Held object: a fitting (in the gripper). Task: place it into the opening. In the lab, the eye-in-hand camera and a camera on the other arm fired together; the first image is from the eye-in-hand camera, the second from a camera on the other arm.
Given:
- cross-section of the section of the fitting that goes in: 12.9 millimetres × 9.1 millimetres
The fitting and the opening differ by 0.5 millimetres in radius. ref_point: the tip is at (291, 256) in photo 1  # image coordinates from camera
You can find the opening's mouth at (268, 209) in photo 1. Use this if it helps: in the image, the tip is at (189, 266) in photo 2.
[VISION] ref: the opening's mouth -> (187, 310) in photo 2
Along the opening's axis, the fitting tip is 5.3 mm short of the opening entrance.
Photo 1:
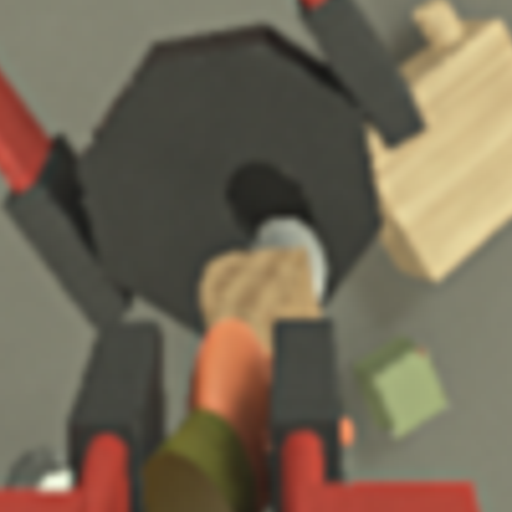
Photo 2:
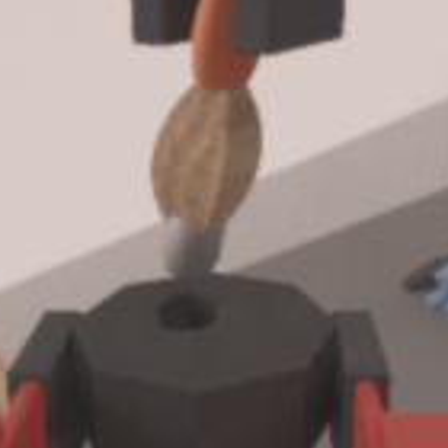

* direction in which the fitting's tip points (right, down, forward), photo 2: [-0.19, 0.94, 0.28]
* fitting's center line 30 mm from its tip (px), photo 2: (221, 88)

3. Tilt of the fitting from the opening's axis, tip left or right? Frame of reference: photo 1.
right

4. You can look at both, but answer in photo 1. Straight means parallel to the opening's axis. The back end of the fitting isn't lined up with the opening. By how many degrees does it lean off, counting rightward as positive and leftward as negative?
-9°

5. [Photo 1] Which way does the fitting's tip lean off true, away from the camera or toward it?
Toward

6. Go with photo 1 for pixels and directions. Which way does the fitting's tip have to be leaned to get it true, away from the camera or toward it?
Away
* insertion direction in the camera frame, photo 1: [-0.02, -0.25, 0.97]
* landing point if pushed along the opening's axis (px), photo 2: (189, 296)

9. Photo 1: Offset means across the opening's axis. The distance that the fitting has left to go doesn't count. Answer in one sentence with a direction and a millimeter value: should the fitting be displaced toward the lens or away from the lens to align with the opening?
It should be displaced 4.7 mm toward the lens.
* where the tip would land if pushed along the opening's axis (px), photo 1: (291, 242)
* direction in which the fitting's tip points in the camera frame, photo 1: [0.14, -0.35, 0.93]

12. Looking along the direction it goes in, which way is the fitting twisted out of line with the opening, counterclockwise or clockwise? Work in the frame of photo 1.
It's twisted 22° clockwise out of line.
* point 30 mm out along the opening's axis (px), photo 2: (182, 127)
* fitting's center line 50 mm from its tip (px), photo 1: (214, 494)
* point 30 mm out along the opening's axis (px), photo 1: (267, 296)
